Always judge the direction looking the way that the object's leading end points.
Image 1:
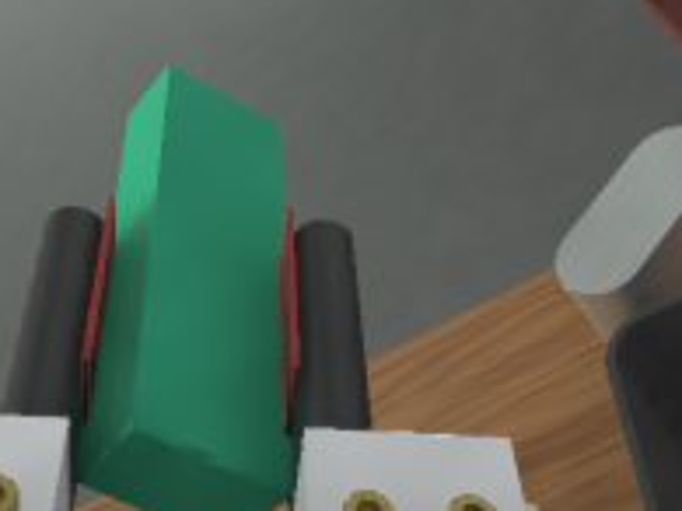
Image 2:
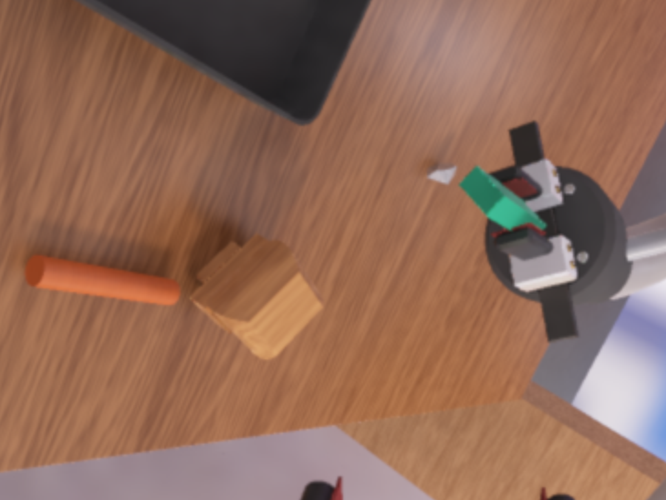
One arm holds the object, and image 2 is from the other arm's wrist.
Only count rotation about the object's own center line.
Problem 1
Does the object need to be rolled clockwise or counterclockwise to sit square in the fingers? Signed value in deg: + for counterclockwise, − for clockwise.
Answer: 31
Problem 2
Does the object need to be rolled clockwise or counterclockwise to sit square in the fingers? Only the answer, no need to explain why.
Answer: counterclockwise
